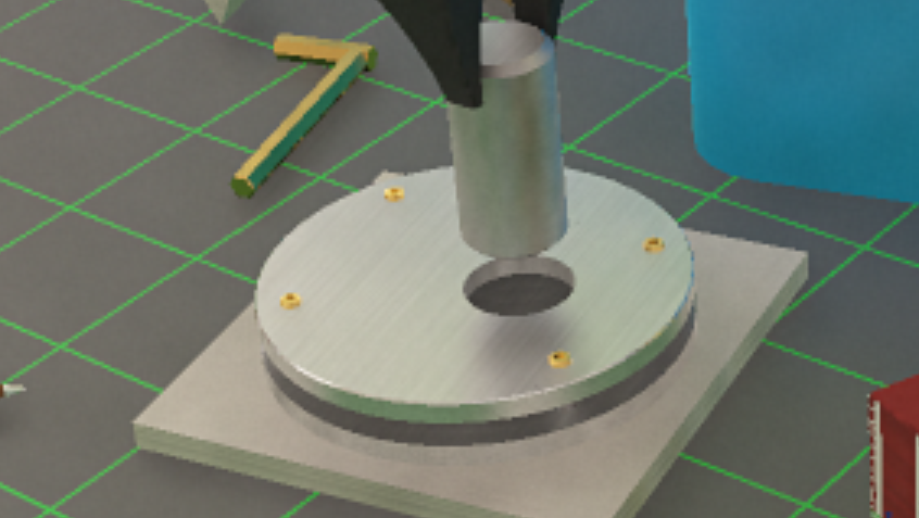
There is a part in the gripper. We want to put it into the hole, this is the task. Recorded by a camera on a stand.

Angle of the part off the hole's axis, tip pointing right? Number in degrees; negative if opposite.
0
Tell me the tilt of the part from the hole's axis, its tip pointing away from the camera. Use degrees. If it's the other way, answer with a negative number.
0
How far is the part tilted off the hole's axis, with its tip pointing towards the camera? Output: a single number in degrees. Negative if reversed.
0
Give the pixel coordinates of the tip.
[515, 235]
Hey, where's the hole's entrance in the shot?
[519, 284]
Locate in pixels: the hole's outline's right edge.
[575, 279]
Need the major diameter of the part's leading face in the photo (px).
88
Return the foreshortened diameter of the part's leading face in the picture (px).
47
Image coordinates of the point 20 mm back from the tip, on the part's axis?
[507, 152]
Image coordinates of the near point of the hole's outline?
[522, 315]
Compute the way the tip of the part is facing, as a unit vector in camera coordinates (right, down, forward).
[0.07, 0.84, 0.53]
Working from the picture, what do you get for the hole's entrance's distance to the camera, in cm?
60.1 cm
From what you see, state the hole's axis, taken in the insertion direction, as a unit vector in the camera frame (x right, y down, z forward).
[0.07, 0.85, 0.53]
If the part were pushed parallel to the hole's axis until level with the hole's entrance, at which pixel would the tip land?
[519, 284]
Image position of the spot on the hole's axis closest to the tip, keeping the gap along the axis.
[514, 236]
